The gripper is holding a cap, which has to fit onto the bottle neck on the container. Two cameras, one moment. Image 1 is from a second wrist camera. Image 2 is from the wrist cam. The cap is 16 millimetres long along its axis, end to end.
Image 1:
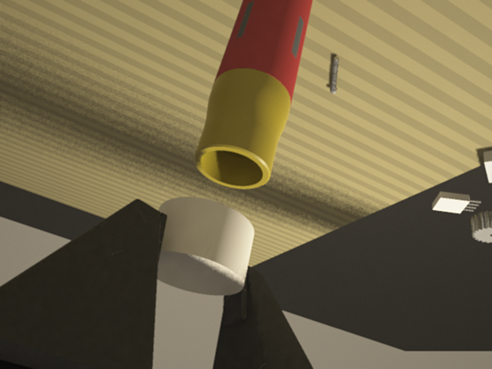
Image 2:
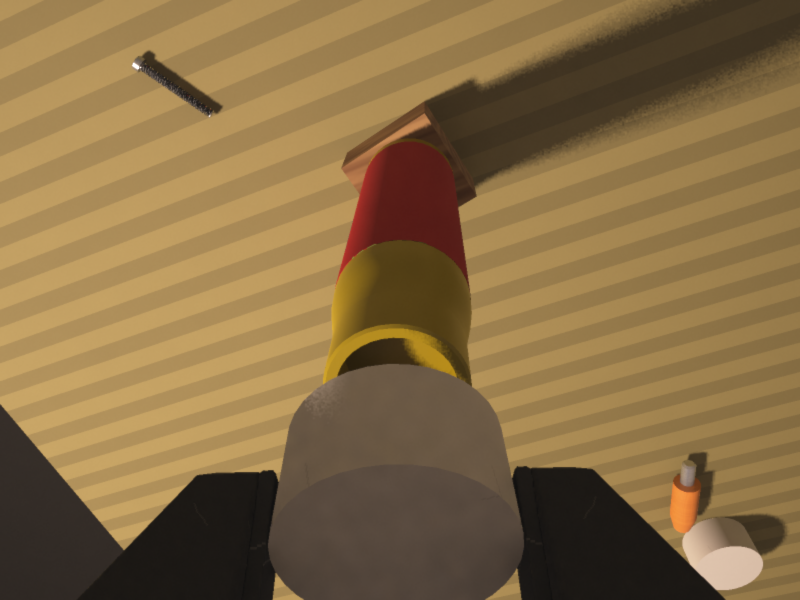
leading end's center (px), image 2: (395,446)
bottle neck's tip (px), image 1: (231,169)
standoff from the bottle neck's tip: 17.8 mm
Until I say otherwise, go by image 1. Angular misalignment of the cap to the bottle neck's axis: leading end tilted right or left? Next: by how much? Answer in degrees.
0 deg
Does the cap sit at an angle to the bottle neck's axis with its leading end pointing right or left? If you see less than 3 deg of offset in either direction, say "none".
none
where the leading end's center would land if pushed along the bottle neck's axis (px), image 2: (399,368)
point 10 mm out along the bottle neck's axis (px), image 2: (394,431)
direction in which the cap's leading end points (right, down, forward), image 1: [0.19, -0.81, 0.56]
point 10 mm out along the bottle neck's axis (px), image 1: (223,198)
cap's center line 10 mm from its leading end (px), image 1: (197,255)
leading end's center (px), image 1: (206,223)
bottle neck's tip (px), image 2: (397,389)
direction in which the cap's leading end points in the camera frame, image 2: [-0.02, -0.55, 0.84]
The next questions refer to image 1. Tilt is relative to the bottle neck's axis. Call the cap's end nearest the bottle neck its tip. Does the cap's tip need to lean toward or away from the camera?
It needs to lean toward the camera.
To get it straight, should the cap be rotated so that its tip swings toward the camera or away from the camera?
Toward the camera
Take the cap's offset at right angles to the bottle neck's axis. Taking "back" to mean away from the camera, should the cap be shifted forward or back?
forward
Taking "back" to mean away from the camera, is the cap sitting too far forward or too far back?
too far back
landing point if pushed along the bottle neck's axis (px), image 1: (221,171)
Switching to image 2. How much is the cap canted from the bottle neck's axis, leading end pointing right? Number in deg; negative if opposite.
-3
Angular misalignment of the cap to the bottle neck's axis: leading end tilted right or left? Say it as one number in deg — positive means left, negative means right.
3
